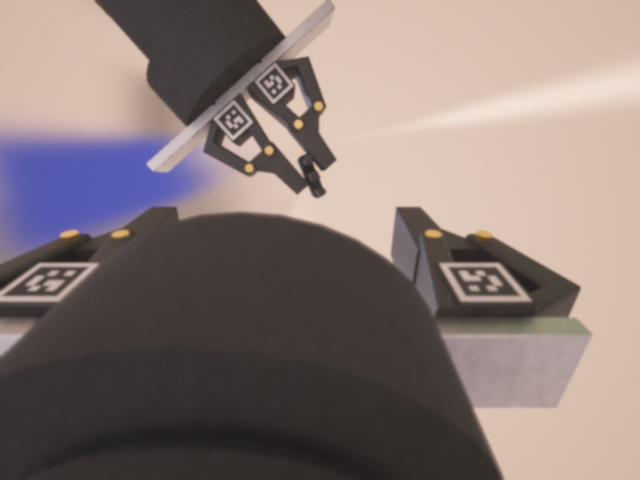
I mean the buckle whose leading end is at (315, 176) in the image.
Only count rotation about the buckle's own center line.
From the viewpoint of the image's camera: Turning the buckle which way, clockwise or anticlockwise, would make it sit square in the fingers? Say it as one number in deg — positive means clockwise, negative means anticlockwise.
-18.1
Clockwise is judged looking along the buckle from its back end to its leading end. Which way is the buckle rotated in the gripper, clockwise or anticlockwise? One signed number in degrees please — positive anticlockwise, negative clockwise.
18.1
